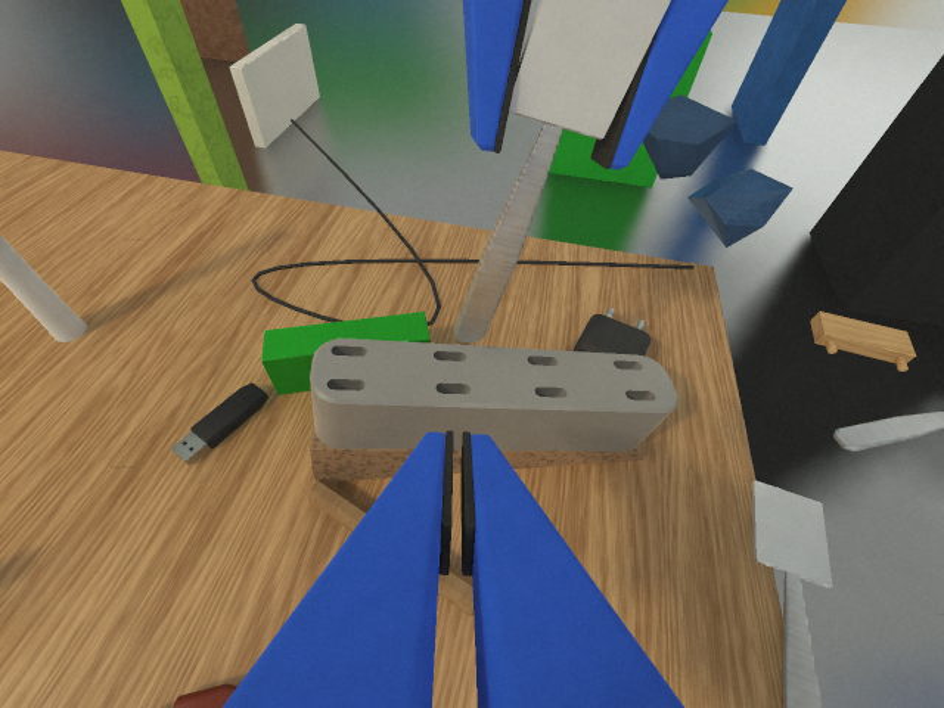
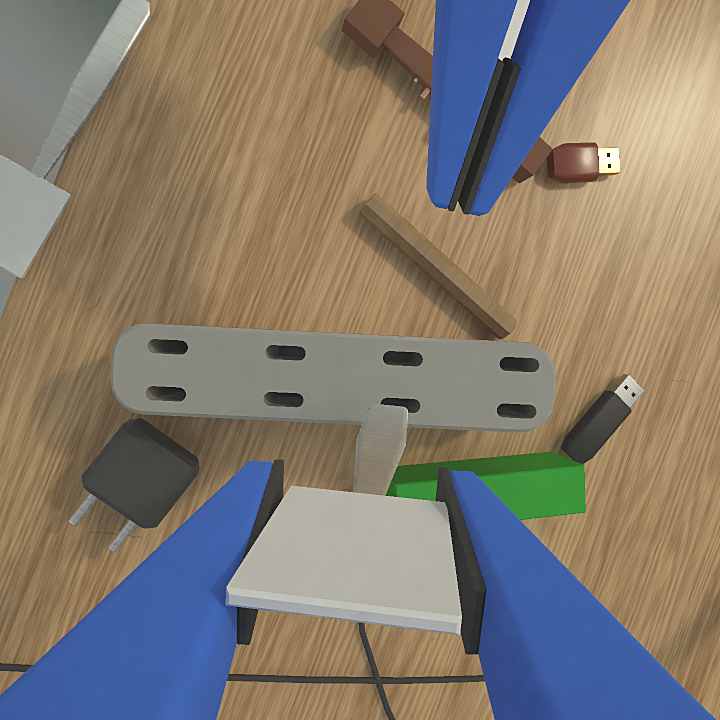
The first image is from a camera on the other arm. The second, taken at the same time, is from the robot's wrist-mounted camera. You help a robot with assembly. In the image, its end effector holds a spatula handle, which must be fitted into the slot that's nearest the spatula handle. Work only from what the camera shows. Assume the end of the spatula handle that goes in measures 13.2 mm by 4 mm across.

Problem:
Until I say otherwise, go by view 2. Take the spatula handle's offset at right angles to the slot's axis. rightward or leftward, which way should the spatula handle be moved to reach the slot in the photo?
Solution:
rightward

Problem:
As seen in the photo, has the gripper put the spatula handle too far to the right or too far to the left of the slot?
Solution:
It has put it too far to the left.

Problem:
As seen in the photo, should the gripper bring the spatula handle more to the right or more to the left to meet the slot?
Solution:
It should bring it more to the right.

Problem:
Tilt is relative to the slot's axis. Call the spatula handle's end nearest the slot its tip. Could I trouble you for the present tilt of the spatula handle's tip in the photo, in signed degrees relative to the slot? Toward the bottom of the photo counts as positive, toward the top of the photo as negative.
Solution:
-5°

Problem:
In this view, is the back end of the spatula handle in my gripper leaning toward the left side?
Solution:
Yes

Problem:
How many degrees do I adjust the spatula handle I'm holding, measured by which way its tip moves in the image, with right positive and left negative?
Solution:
-6°
